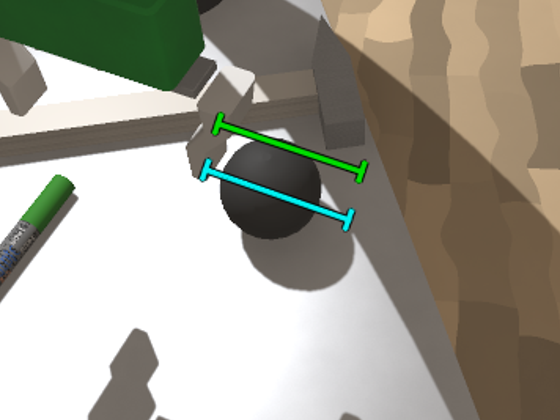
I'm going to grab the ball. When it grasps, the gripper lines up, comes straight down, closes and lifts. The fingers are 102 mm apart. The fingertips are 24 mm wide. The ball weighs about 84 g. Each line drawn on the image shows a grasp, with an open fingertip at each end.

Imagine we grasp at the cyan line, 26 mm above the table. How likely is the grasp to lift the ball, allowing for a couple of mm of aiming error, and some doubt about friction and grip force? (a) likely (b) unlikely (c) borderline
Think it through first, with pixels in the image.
Open fingertips: (205, 169) and (348, 219)
Way in: clear.
The fingers overlap it by 38 mm from their tips.
Width at the pads: 64 mm
Once gripped, the pads press on it head-on.
Weight: about 84 g
Center of mass: (270, 188), 1 mm horizontally from the middle of where it's gripped
The pads can hold that.
Answer: a
